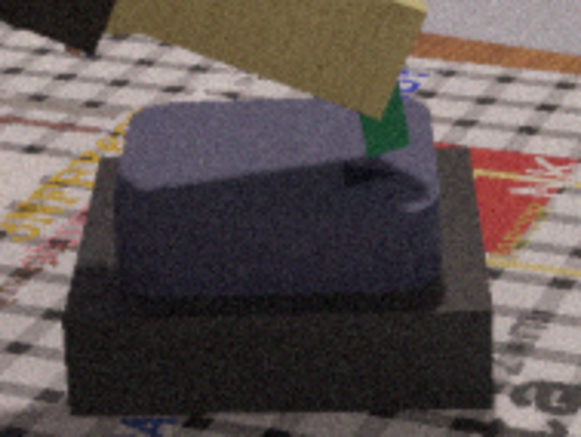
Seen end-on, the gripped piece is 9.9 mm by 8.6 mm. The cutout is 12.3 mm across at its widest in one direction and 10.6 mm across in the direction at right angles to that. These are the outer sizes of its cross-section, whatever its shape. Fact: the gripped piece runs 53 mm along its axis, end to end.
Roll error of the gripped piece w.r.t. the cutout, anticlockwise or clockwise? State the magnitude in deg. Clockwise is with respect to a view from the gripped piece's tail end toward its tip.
Unclear from this view: somewhere between 20° clockwise and 8° anticlockwise. I'd look again from closer, or from another side.
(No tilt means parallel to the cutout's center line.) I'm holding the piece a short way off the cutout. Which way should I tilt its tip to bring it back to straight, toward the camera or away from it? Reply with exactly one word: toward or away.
away
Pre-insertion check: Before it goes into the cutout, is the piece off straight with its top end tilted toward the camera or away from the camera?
Its top end is tilted 13° away from the camera.
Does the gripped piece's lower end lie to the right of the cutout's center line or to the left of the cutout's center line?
Right
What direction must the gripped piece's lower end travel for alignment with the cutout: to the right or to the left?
Left
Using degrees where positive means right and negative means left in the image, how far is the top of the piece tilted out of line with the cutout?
-10°
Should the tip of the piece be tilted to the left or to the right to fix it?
The tip should be tilted to the left.
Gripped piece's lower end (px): [381, 151]
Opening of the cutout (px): [363, 175]
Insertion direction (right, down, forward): [0.05, 0.92, 0.38]
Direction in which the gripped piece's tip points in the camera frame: [0.21, 0.97, 0.14]
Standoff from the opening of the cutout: 4.1 mm
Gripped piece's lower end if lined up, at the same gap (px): [362, 155]
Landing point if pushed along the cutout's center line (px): [382, 170]
